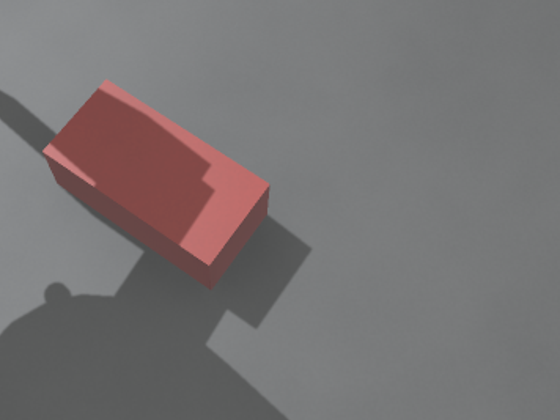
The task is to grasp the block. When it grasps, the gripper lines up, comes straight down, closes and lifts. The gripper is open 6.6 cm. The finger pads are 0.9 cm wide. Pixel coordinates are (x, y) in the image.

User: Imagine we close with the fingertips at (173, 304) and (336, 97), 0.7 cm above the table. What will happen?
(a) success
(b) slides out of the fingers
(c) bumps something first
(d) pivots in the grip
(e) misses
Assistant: a
